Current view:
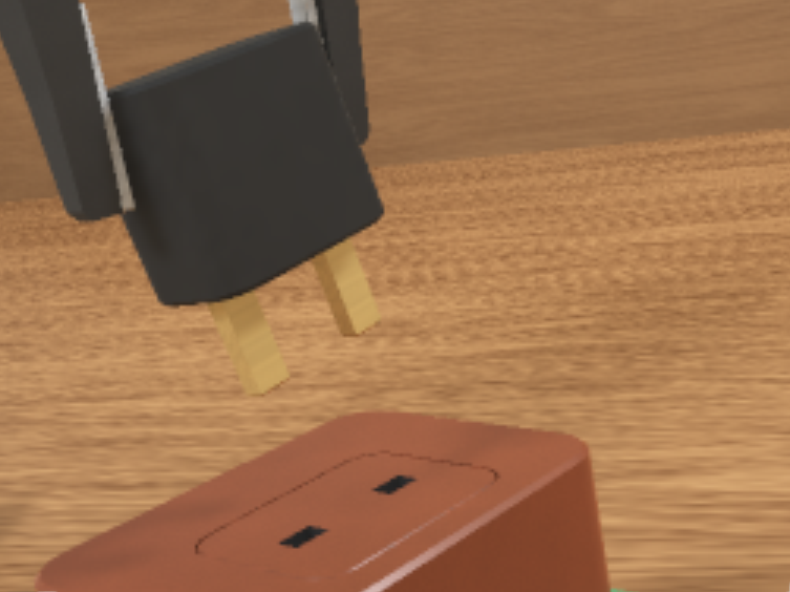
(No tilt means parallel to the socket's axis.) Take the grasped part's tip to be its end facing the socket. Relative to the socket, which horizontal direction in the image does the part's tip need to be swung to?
Left
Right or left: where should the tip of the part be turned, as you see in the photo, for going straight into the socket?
left
